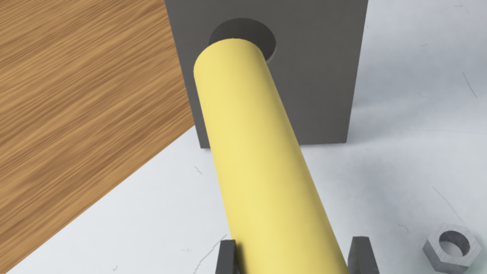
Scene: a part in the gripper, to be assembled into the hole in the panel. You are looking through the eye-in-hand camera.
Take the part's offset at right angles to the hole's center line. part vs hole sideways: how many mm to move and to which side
5 mm, right
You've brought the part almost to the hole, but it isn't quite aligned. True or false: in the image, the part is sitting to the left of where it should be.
True
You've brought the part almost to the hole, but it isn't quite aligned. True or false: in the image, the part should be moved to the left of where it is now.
False
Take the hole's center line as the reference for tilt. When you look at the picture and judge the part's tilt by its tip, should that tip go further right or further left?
The tip should go further right.
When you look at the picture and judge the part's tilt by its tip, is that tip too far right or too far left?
The tip is too far left.
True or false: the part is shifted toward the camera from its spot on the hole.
True
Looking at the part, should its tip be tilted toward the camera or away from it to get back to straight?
toward
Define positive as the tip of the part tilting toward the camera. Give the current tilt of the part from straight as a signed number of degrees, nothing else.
-2
